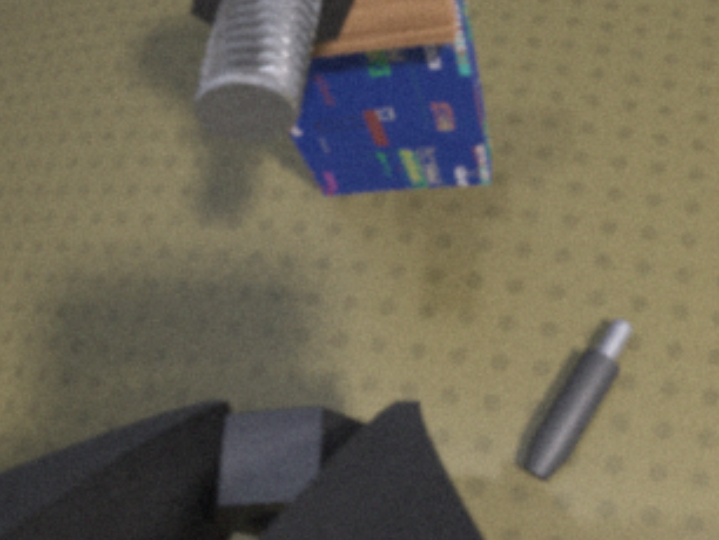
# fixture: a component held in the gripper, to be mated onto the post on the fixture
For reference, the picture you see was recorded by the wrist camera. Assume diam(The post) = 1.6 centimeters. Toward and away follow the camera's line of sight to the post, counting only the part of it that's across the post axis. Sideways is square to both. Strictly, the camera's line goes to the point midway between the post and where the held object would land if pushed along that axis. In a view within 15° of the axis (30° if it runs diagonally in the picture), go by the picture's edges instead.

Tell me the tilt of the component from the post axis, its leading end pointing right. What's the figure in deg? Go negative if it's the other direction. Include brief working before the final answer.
Leading end at (302, 439)
10 mm back along its center line: (299, 501)
If it were straight, that would be at (300, 502)
The difference has a component of 1.0 px left
At about 6.44 px/mm, that's 1.0 / 6.44 = 0.2 mm
Its tail end leans asin(0.2 / 10) = 1° that way, so its leading end points right
Answer: 1

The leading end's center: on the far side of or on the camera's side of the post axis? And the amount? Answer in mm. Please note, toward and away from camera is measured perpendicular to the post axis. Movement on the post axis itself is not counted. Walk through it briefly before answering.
Leading end at (302, 439), post at (244, 113)
Gap along the axis ≈ 40.4 mm
Pushed straight on, it lands at (322, 211)
Its miss has a component of 88.8 px away from the camera
Scale that way ≈ 3.43 px/mm
Offset = 88.8 / 3.43 = 25.9 mm
Answer: far side, 25.9 mm

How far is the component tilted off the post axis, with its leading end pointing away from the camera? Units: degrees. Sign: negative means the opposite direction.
7

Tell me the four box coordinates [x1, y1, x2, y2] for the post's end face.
[195, 82, 294, 142]

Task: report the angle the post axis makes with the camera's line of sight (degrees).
53°

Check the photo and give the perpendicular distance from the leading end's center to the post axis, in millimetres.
29.7 mm
